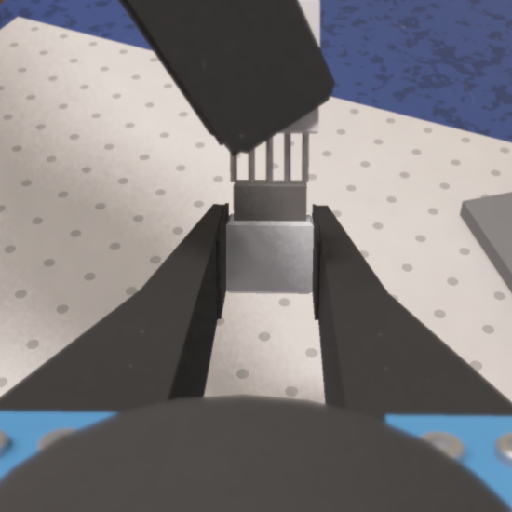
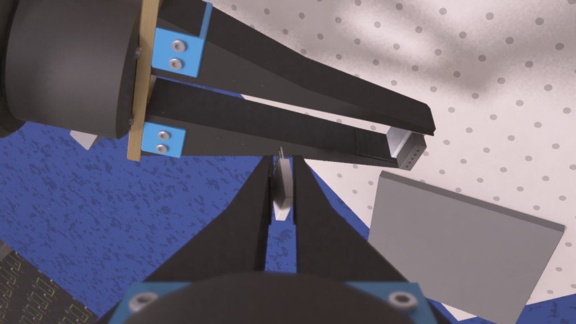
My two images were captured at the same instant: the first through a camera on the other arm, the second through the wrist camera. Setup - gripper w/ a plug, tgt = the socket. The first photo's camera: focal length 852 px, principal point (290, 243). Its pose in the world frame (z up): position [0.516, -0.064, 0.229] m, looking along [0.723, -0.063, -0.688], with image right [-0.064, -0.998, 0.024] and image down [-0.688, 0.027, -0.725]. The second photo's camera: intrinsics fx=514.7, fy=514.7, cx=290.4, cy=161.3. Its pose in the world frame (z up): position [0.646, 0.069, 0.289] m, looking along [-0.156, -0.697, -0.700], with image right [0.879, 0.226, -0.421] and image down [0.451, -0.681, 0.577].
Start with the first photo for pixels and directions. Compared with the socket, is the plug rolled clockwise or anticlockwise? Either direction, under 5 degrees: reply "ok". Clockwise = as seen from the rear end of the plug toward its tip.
ok
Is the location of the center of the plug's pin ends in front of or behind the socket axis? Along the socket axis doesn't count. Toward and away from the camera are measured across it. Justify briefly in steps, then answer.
The first photo: tip at (269, 181), socket at (270, 182)
The second photo: tip at (277, 156), socket at (412, 158)
Let g be the gap along the axis, d the offset away from the first photo's camera, and s the offset to the right in the first photo
s ≈ -0.2 mm
In the first photo it looks 0.0 mm out along the axis: 0.98 g + 0.2 d = 0.0
In the second photo it looks -48.7 mm across the axis (right is positive): 0.82 d - 0.58 s = -48.7
Solving: g = 12.1 mm, d = -59.5 mm
Answer: In front
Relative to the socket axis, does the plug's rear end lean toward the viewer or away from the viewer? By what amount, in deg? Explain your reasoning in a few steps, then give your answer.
If it were straight, the plug would be seen about 79° from end-on
It's seen about 84° from end-on
Its rear end leans 84 - 79 = 5° away from the viewer, so its tip points toward the viewer
Answer: 5 degrees away
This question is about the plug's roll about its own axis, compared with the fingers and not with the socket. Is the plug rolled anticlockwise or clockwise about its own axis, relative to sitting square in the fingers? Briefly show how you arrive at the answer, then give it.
Across its tip, its midline runs from (230, 181) to (308, 181)
Square in the fingers, that would run from (231, 182) to (306, 180)
So it's rolled about 16° clockwise
Answer: Clockwise
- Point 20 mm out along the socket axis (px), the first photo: (271, 87)
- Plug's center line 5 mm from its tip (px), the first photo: (269, 146)
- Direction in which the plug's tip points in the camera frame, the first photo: [0.00, 0.99, 0.17]
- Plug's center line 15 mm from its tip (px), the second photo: (282, 187)
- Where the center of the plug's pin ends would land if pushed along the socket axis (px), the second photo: (276, 134)
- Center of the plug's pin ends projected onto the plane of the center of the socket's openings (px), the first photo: (268, 263)
